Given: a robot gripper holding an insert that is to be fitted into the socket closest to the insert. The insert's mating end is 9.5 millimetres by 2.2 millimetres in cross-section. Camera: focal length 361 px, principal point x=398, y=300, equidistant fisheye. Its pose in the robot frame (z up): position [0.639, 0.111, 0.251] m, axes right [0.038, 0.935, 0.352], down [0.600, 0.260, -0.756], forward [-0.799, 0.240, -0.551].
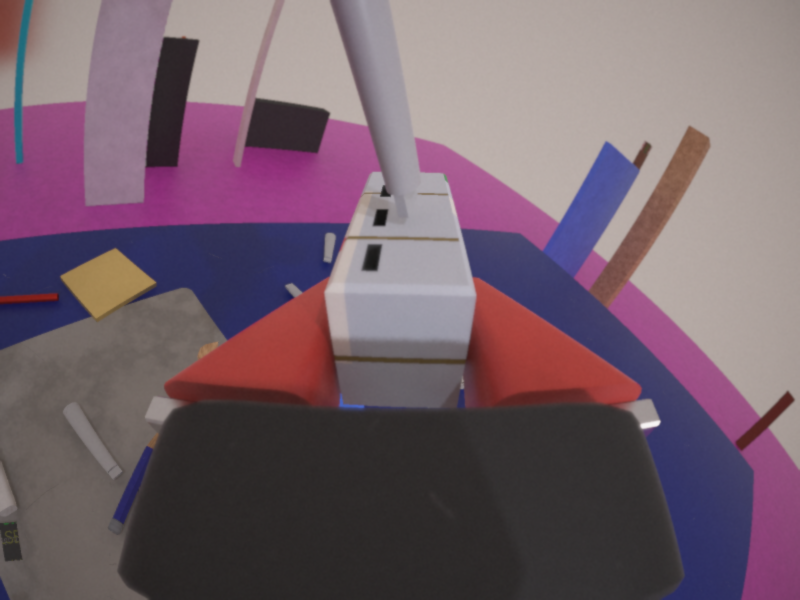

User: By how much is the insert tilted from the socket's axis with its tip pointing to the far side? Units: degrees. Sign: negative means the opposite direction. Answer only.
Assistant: 7
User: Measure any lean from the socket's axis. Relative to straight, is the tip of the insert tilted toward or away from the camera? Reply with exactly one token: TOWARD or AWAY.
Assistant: AWAY
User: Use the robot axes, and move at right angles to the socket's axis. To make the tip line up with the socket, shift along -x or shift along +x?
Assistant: -x
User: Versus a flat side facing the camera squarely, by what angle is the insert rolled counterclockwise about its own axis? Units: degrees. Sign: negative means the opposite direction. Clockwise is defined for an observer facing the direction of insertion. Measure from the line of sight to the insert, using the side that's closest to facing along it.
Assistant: -19
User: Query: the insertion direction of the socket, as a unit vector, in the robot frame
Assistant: [0.01, 0.35, -0.94]
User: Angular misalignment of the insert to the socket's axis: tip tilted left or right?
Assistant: Right
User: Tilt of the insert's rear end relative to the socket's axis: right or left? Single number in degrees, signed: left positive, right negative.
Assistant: 12
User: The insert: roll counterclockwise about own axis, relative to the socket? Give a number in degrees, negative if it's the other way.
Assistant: -13
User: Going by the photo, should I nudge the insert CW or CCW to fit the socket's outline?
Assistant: Nudge it 13° CCW.
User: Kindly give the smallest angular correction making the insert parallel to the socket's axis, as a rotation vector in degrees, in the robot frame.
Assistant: [-12, -6, -2]
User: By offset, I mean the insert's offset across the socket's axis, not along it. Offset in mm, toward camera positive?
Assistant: 1.0 mm
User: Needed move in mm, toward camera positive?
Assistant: -1.0 mm
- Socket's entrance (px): x=380, y=217
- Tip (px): x=408, y=207
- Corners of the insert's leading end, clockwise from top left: x=409, y=197, x=417, y=197, x=408, y=217, x=399, y=217
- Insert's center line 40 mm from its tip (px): x=366, y=27
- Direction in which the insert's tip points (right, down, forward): [0.20, 0.71, 0.67]
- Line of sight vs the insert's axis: 62°
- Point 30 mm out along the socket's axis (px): x=378, y=85
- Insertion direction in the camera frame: [0.00, 0.80, 0.59]
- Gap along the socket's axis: 2.9 mm
